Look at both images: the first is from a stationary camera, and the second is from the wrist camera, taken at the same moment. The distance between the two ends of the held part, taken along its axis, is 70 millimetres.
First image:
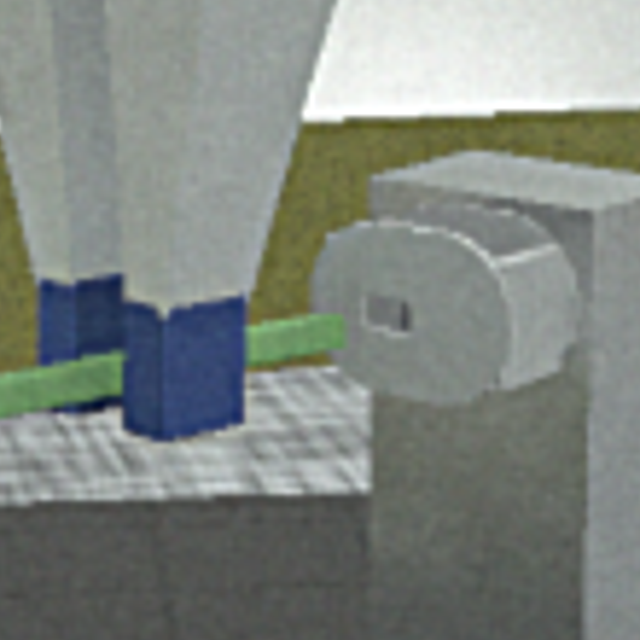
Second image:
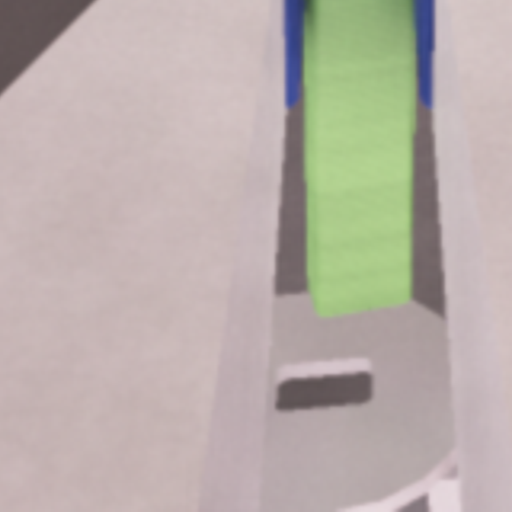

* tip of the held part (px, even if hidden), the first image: (327, 331)
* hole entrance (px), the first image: (384, 314)
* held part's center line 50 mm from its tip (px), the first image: (64, 383)
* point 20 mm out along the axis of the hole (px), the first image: (299, 341)
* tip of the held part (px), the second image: (359, 294)
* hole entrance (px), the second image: (323, 384)
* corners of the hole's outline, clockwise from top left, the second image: (275, 366), (372, 356), (373, 402), (272, 412)
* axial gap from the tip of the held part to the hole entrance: 8.2 mm
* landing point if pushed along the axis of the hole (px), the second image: (369, 366)
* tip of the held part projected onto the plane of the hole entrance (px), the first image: (361, 320)
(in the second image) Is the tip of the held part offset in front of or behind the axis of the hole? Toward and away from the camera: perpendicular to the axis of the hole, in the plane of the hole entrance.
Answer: behind
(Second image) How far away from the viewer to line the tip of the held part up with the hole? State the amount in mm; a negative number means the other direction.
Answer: -1.1
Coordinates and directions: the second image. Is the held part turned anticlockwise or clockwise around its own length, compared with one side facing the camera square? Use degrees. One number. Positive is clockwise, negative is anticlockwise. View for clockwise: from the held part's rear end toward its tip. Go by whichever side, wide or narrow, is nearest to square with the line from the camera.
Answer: -13
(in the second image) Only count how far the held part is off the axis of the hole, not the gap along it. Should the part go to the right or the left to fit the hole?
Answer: It should go to the left.
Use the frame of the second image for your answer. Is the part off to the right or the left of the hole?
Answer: It's off to the right.
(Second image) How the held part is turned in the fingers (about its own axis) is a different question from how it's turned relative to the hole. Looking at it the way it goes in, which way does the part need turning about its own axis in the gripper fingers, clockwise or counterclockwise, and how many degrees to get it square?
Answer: 13° clockwise
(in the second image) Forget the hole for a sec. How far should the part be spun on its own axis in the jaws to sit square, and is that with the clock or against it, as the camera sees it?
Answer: 13 degrees with the clock
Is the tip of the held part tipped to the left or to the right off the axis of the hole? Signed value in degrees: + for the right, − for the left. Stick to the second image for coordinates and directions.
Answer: -6
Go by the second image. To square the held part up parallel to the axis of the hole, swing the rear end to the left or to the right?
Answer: left
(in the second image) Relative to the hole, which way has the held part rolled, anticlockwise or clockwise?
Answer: anticlockwise
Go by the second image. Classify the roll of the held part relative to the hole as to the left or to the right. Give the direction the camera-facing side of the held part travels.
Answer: right
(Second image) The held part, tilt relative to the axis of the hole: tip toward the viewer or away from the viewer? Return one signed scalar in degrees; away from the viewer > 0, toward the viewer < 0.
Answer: 3
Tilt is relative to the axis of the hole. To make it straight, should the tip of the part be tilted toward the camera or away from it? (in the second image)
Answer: The tip should be tilted 3° toward the camera.
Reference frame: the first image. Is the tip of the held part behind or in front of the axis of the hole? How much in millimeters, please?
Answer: behind, 4.5 mm
